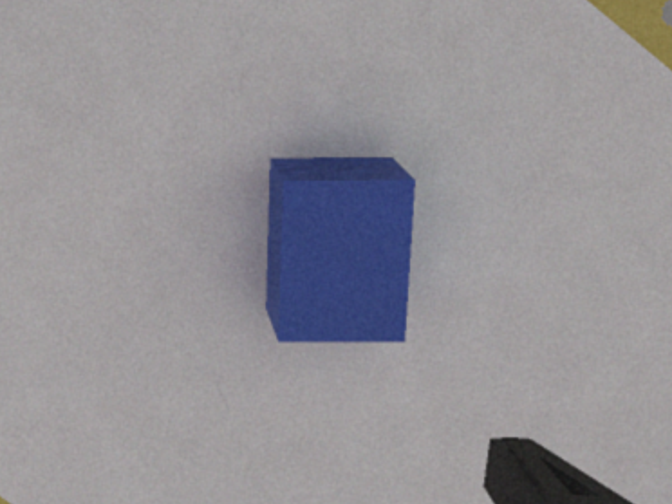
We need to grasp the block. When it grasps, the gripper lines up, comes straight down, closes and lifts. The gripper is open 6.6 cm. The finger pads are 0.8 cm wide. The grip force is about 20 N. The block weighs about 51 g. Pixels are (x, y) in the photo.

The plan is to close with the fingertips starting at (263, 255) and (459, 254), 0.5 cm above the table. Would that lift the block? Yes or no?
Yes
